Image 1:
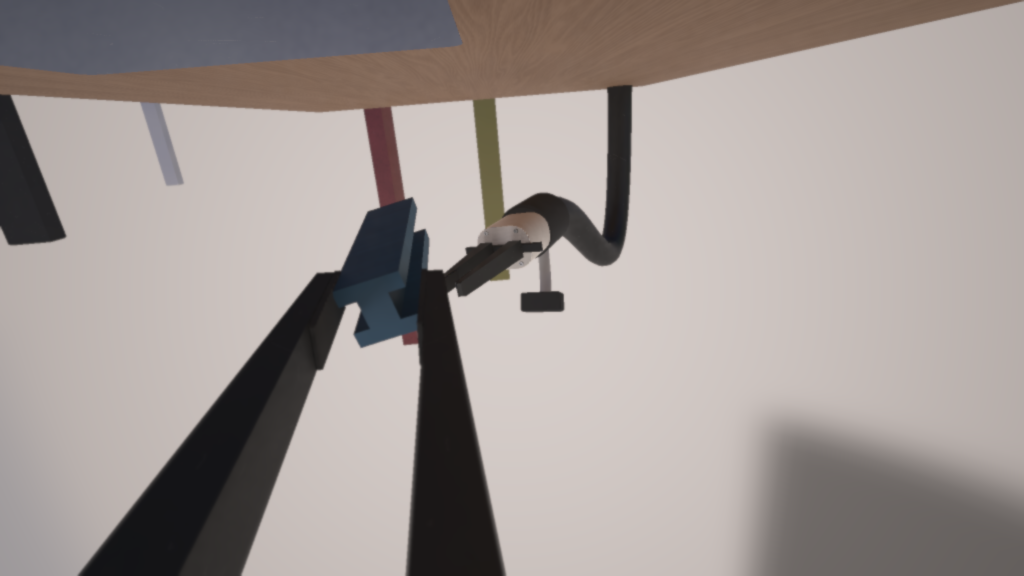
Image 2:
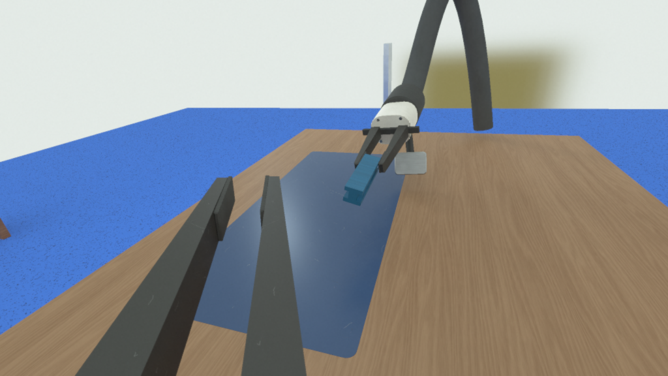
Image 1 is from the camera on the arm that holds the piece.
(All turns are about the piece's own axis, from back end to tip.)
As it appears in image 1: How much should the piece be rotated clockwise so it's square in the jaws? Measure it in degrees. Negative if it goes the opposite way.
18
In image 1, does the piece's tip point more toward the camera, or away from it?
away
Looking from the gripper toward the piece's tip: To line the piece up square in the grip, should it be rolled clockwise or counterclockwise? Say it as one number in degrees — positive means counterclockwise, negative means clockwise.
-18
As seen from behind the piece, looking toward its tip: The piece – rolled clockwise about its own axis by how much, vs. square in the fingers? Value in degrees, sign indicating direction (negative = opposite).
-18
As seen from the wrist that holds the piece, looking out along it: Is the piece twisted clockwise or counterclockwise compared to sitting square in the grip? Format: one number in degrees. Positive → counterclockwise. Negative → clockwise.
18
